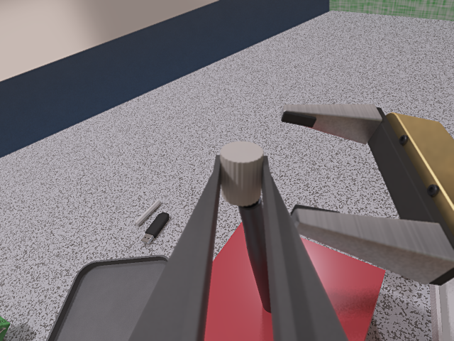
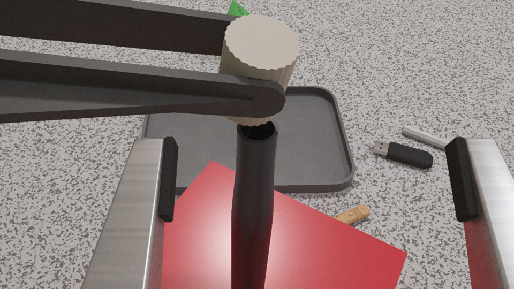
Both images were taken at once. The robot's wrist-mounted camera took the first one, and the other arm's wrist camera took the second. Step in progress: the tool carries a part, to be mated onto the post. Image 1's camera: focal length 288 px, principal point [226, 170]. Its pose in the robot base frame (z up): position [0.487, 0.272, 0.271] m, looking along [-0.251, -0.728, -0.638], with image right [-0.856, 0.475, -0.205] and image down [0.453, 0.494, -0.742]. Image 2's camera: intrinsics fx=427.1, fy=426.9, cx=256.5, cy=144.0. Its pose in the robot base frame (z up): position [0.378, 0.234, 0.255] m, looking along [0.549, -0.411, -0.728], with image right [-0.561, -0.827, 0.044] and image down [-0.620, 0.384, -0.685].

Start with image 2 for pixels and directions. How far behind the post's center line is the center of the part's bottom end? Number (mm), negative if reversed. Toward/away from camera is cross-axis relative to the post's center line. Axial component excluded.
2.1
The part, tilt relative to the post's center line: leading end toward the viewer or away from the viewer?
away
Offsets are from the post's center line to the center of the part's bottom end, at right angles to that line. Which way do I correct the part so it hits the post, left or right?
right
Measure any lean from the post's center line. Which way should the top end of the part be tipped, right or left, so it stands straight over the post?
It should be tipped left.
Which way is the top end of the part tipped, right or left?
It's tipped right.
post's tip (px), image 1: [249, 200]
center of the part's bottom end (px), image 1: [241, 193]
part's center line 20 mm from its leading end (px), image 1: [241, 156]
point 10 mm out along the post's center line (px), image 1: [245, 185]
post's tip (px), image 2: [257, 127]
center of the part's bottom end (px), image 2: [247, 99]
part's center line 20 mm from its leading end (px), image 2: [261, 47]
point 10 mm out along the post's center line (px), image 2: [259, 101]
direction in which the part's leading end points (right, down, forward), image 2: [-0.18, 0.53, 0.83]
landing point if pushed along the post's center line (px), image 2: [246, 122]
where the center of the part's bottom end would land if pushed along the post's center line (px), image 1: [244, 205]
